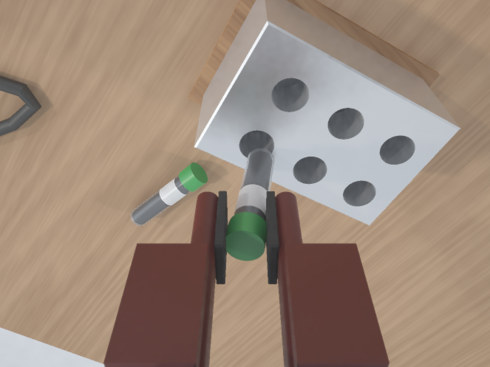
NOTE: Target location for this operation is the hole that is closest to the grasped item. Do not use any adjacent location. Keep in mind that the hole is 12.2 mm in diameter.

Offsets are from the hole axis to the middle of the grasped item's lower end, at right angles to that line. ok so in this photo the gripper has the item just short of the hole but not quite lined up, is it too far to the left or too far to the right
too far to the right
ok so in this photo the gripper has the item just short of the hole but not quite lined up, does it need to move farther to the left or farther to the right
farther to the left
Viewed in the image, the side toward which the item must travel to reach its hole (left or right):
Left
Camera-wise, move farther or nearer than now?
Nearer
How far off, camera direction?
5.0 mm too far from the camera.
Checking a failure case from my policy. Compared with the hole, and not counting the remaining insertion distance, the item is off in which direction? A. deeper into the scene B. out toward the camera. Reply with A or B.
A
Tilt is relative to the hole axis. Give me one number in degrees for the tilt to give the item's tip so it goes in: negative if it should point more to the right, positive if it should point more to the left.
+7.6°
